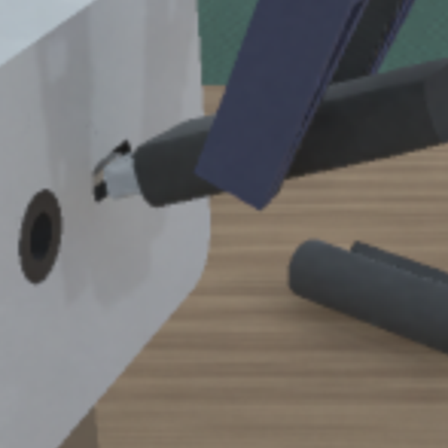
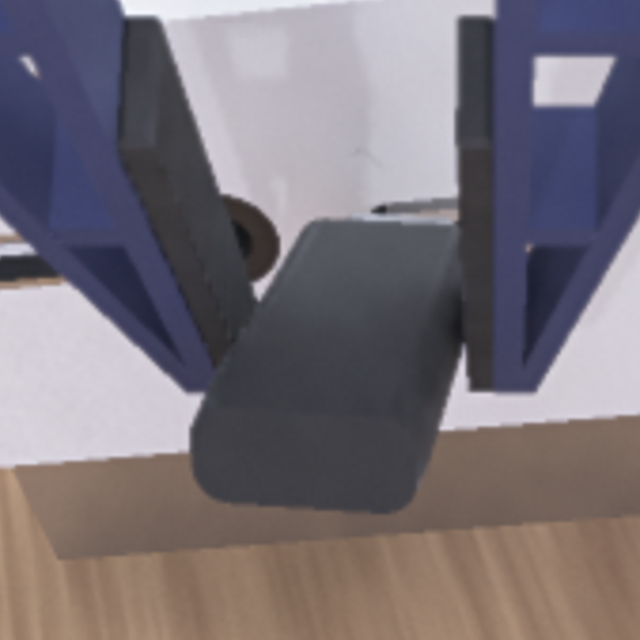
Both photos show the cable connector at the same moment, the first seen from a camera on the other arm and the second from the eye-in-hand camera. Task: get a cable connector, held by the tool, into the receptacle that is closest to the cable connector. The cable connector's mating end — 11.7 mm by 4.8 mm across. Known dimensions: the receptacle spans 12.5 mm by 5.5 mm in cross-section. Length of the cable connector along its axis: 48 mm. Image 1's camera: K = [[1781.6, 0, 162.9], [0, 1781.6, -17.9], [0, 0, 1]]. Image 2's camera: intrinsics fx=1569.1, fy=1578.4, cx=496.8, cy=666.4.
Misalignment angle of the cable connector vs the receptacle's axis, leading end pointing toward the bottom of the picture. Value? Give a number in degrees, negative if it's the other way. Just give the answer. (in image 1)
15
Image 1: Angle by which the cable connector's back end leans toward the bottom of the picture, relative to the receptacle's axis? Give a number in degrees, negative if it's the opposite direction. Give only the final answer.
-15
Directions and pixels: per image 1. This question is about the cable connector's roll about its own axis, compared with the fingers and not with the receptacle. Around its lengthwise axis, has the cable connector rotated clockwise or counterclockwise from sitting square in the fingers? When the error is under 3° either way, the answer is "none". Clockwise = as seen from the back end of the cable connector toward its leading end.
none
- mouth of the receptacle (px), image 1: [112, 170]
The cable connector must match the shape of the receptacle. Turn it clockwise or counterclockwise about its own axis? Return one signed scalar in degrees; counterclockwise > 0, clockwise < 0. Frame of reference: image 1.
6
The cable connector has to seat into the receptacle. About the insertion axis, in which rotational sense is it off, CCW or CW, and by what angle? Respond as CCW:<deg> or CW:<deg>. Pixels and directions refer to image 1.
CW:6
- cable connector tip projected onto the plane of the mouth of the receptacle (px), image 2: [402, 215]
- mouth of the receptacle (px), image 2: [431, 222]
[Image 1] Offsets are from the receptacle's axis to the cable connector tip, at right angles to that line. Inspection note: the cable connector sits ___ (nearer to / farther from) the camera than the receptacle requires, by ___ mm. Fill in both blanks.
Nearer to, 3.0 mm
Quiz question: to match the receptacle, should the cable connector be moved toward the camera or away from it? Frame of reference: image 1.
Away from it
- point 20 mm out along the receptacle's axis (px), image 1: [250, 184]
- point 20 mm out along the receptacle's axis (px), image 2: [426, 356]
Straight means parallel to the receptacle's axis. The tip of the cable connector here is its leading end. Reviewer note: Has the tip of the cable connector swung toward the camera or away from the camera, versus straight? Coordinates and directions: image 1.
The tip has swung 12° away from the camera.
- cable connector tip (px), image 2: [401, 238]
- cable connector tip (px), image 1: [127, 173]
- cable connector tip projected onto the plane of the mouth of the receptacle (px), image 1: [103, 170]
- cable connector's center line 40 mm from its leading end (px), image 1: [393, 112]
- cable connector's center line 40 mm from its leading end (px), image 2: [324, 412]
